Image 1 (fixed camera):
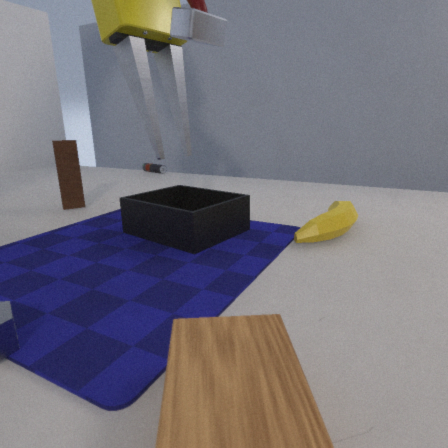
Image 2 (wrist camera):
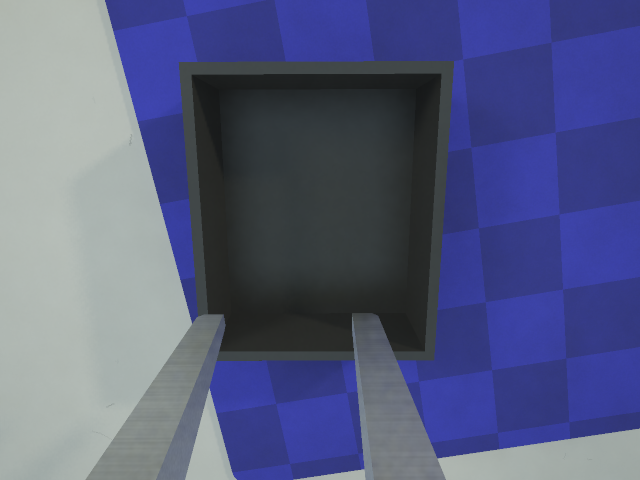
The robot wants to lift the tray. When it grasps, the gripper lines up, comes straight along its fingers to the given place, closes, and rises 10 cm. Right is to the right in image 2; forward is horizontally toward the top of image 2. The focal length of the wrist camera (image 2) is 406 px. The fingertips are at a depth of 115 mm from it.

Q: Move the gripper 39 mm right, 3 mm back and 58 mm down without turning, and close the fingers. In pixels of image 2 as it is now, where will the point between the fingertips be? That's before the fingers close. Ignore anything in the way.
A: (391, 269)

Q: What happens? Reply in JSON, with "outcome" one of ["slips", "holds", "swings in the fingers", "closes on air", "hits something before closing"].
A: {"outcome": "holds"}

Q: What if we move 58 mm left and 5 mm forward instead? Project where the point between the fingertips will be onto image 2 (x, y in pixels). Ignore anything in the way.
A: (81, 302)

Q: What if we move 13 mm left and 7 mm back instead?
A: (243, 342)
